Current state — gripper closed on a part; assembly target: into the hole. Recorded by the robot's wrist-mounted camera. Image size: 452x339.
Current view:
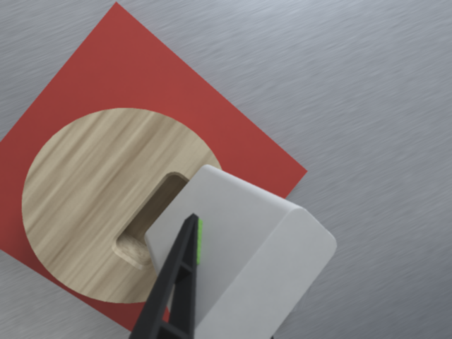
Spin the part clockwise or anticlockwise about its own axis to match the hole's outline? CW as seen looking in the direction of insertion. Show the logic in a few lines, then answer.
Across its leading end, its midline runs from [157, 250] to [220, 174]
Matched to the hole, that would run from [158, 251] to [219, 173]
So it's rolled about 2° clockwise
Answer: Anticlockwise

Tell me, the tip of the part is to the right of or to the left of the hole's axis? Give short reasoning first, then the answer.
Leading end at [189, 211], hole at [159, 221]
Gap along the axis ≈ 11.4 mm
Pushed straight in, it lands at [188, 206]
Its miss has a component of 29.7 px to the right
Scale that way ≈ 1.81 px/mm
Offset = 29.7 / 1.81 = 16.4 mm
Answer: Right

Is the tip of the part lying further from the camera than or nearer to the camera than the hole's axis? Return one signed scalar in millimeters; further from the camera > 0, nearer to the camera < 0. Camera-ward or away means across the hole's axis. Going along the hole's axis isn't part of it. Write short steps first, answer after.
Leading end at [189, 211], hole at [159, 221]
Gap along the axis ≈ 11.4 mm
Pushed straight in, it lands at [188, 206]
Its miss has a component of 13.8 px nearer to the camera
Scale that way ≈ 1.74 px/mm
Offset = 13.8 / 1.74 = 7.9 mm
Answer: -7.9

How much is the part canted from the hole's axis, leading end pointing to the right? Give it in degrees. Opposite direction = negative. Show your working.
Leading end at [189, 211]
50 mm back along its center line: [221, 246]
If it were straight, that would be at [196, 246]
The difference has a component of 24.6 px to the right
At about 2.6 px/mm, that's 24.6 / 2.6 = 9.5 mm
Its back end leans asin(9.5 / 50) = 11° that way, so its leading end points to the left
Answer: -11

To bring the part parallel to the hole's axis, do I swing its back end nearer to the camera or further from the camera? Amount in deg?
1° nearer

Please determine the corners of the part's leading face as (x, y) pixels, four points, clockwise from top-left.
[206, 161], [234, 186], [173, 261], [140, 238]

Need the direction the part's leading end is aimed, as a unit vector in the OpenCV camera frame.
[-0.35, -0.15, 0.92]
